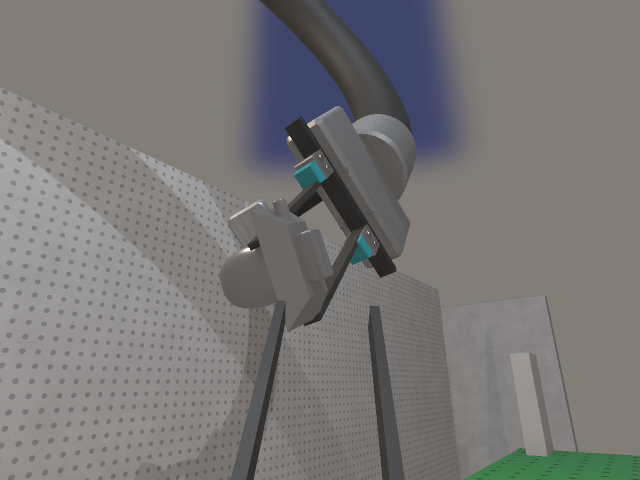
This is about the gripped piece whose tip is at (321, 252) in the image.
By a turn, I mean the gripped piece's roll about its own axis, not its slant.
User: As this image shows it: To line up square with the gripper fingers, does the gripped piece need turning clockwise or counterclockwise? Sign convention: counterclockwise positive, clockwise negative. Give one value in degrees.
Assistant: +22.6

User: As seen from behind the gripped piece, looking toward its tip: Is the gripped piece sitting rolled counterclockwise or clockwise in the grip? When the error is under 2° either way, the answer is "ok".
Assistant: counterclockwise

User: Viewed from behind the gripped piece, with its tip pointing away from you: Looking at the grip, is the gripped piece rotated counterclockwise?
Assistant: yes

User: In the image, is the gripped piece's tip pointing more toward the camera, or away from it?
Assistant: toward

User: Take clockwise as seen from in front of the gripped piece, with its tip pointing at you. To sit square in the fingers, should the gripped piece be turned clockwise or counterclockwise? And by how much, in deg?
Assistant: counterclockwise, 22.6°
